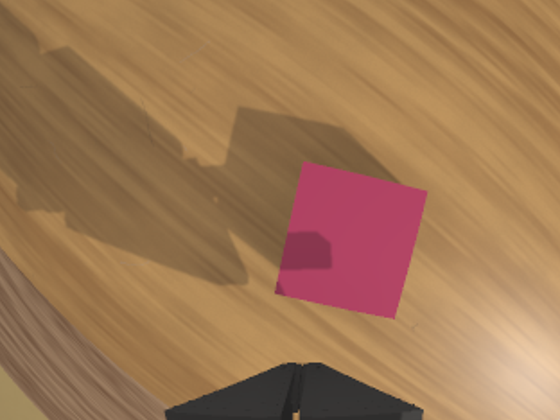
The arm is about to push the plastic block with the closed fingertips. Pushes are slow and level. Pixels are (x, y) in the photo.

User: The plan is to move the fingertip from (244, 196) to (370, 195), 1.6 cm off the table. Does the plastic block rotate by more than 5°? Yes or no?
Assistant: Yes

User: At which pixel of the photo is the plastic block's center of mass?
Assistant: (347, 236)
